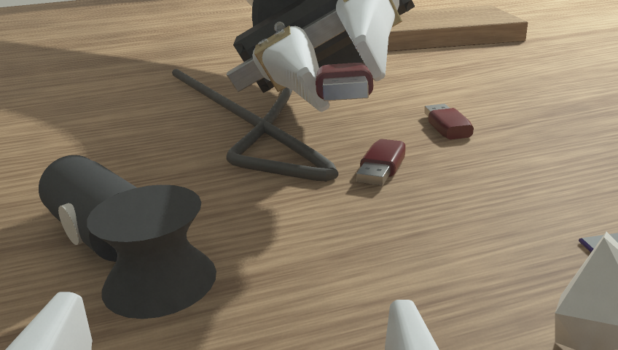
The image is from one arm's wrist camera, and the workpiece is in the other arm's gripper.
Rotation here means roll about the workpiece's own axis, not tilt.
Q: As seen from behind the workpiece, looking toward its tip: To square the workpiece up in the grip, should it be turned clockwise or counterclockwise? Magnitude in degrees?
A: clockwise, 25°
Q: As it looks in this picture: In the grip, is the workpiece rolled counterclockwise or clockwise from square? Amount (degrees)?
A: clockwise, 25°
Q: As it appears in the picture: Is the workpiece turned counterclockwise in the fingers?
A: no
